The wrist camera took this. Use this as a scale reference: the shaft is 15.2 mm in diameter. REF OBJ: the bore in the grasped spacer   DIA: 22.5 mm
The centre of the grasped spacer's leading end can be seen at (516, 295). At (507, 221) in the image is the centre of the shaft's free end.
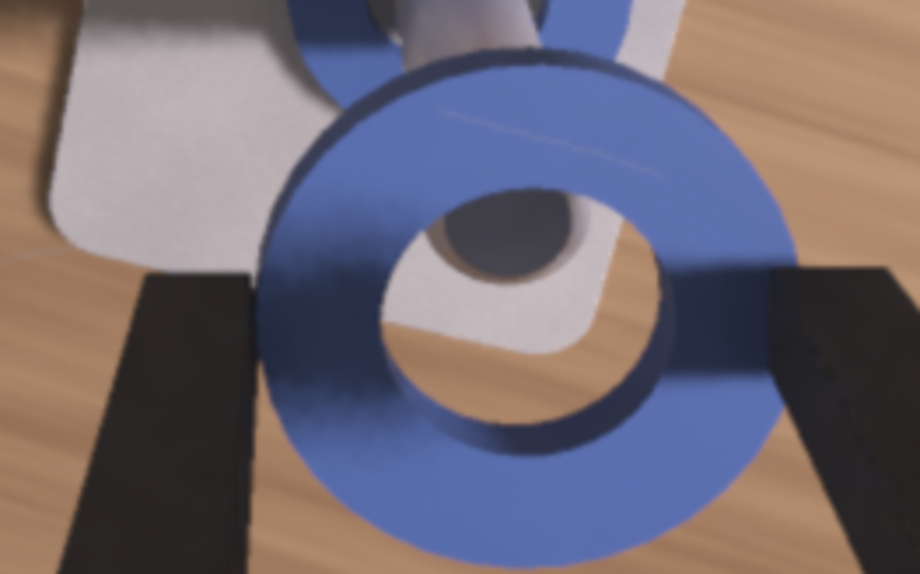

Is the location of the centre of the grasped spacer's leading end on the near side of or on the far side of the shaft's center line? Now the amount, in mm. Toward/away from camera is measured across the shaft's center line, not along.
Near side, 1.2 mm
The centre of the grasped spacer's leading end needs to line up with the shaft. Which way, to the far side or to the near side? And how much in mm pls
Far side, 1.2 mm
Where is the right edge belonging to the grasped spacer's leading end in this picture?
(778, 242)
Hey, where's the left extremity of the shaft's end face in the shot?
(444, 230)
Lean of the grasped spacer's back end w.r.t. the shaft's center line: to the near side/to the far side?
Near side
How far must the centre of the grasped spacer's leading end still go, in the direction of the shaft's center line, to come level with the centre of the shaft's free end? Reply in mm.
13.2 mm
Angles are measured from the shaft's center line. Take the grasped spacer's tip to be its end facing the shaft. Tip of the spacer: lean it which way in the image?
Right
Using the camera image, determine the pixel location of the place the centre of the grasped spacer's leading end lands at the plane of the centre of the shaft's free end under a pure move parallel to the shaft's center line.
(498, 209)
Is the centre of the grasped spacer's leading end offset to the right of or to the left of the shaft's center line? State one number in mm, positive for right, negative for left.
-0.6
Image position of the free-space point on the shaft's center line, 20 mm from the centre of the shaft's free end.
(537, 359)
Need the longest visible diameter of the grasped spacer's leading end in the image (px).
528 px
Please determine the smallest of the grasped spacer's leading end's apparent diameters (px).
482 px
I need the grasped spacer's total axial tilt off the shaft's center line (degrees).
6°
